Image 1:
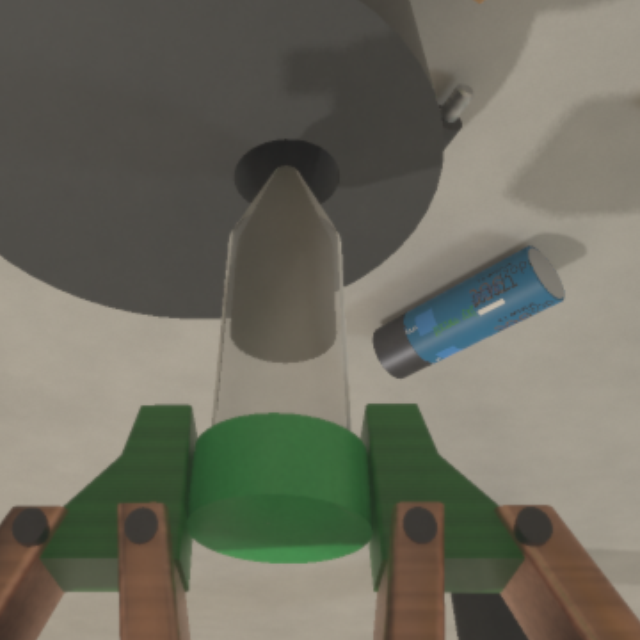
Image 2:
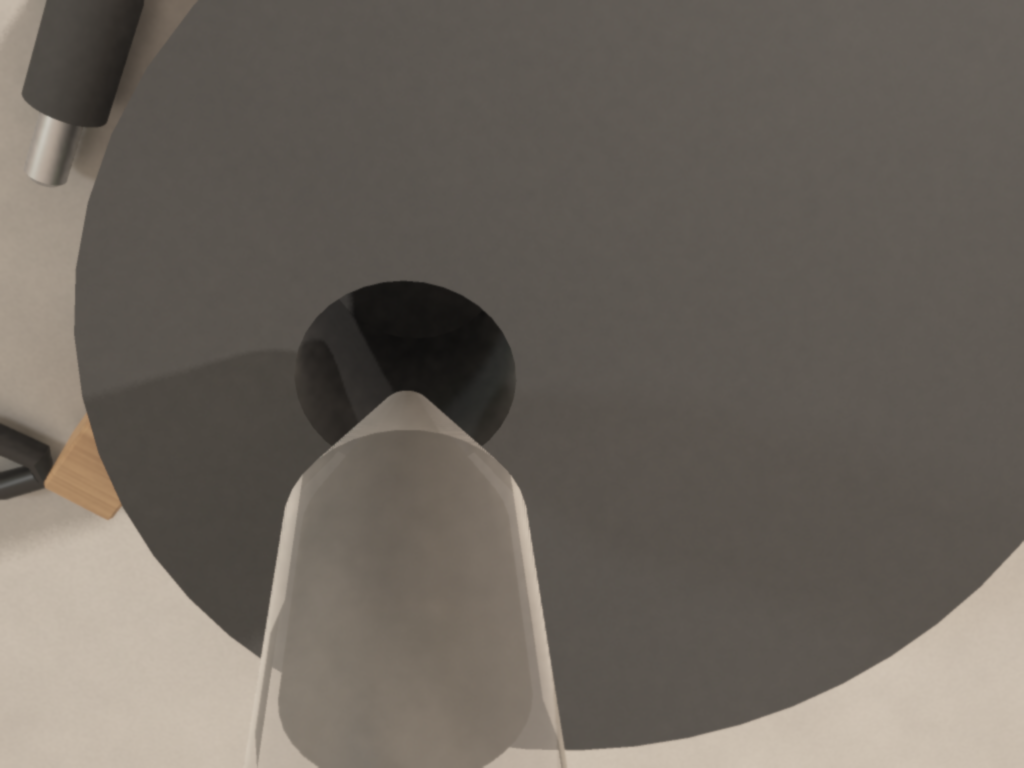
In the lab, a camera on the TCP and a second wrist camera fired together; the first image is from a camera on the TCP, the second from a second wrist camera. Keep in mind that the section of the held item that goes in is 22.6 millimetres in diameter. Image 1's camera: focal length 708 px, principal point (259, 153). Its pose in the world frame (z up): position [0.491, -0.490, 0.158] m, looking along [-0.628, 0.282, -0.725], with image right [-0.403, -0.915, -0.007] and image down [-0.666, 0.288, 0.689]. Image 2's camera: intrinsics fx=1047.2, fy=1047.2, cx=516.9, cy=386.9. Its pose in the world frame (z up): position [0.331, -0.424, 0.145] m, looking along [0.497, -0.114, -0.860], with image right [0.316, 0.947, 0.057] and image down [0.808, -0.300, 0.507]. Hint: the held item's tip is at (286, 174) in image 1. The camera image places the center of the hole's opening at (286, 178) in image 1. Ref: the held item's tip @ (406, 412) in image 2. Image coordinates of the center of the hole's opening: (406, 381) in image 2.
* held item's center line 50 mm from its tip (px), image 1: (282, 379)
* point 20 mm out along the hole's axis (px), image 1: (288, 247)
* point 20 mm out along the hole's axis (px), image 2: (398, 489)
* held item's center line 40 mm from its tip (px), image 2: (406, 693)
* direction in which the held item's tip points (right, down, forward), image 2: [-0.09, -0.52, 0.85]
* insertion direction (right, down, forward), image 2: [-0.06, -0.51, 0.86]
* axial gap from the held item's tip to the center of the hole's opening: 2 mm
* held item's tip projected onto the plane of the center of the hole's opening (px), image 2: (407, 404)
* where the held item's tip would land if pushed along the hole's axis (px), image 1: (286, 169)
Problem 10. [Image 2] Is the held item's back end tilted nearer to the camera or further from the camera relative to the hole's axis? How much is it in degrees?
further, 1°
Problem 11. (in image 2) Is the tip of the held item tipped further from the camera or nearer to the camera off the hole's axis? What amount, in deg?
nearer, 1°
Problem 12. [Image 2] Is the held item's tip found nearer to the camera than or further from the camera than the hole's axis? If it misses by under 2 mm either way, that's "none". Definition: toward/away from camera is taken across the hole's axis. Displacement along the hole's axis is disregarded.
further
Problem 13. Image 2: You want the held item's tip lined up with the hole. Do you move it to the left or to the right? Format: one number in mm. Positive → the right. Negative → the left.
0
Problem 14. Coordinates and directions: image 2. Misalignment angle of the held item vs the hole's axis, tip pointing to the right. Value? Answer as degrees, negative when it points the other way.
-2
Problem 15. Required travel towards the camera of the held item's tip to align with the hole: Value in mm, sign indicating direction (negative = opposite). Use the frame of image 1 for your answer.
-3
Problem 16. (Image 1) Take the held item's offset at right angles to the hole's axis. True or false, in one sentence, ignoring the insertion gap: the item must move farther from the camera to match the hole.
True, it must move farther from the camera.
